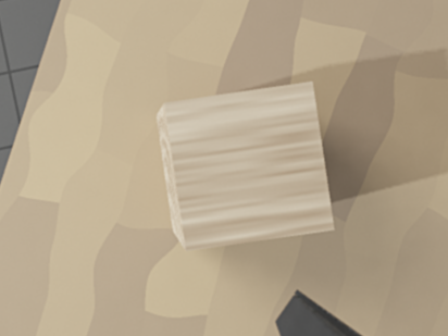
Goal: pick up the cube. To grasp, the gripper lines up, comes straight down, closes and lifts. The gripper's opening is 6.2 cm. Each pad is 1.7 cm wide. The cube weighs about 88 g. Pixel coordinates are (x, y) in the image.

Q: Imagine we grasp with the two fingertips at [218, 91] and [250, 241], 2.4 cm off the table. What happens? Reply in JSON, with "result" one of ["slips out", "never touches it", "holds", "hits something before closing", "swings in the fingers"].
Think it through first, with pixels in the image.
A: Way in: clear.
The fingers overlap it by 2.8 cm from their tips.
Width at the pads: 5.3 cm
Once gripped, the pads press on it head-on.
Weight: about 88 g
Center of mass: [234, 165], 0.1 cm horizontally from the middle of where it's gripped
The pads can hold that.
Answer: {"result": "holds"}
